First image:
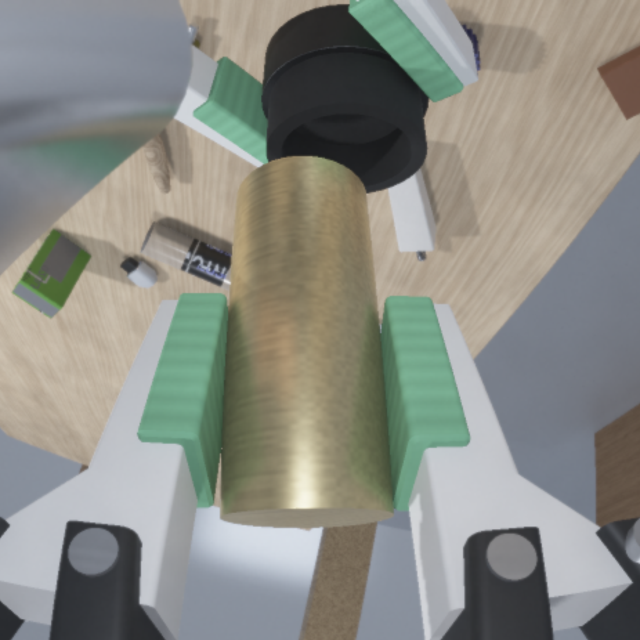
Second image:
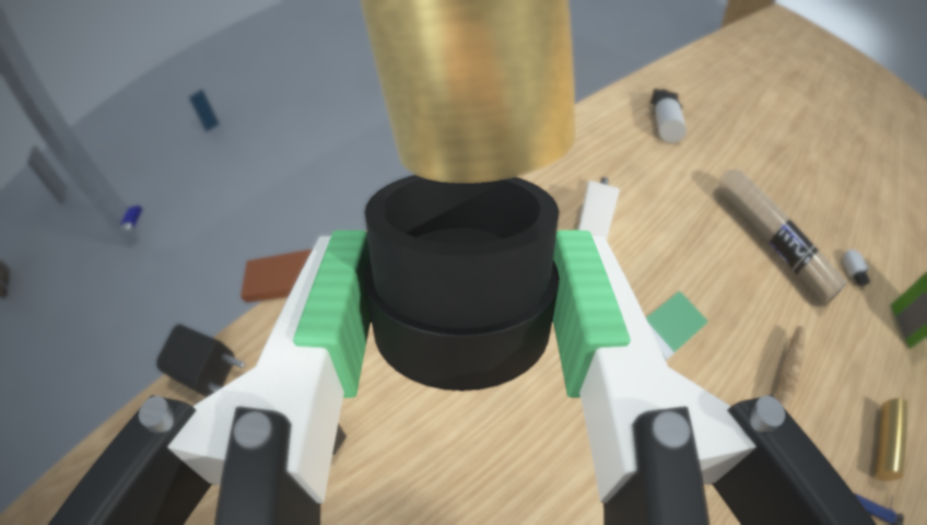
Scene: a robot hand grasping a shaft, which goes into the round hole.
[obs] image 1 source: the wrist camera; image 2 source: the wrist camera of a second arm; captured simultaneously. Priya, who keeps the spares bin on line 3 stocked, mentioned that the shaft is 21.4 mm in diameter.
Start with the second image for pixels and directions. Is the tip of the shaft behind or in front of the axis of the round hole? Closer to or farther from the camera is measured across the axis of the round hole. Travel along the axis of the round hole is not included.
in front
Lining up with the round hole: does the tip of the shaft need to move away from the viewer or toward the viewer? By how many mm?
8.5 mm away
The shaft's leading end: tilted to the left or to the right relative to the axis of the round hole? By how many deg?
8.6 deg right
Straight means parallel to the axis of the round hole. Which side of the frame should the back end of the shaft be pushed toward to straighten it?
Right
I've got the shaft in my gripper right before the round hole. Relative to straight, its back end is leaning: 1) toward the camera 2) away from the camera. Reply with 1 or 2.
1
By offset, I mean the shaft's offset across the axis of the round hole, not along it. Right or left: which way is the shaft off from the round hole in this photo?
It's off to the right.
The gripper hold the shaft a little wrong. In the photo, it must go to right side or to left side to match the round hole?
Left side
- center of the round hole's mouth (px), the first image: (346, 154)
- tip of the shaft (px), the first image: (301, 202)
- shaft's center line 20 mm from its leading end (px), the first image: (303, 308)
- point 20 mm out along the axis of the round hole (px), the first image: (348, 253)
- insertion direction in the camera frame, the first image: [0.01, -0.96, 0.27]
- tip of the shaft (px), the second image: (486, 137)
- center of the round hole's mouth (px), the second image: (461, 203)
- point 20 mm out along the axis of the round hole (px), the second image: (461, 70)
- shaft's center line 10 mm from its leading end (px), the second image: (474, 57)
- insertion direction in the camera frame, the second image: [0.00, 0.83, 0.55]
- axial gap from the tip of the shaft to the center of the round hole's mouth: 12.9 mm
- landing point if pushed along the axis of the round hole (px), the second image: (483, 230)
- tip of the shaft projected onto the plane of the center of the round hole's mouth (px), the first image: (303, 139)
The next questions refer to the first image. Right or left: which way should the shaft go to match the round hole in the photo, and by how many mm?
Right, 7.8 mm
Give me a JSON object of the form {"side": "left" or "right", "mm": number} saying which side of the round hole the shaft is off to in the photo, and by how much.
{"side": "left", "mm": 7.8}
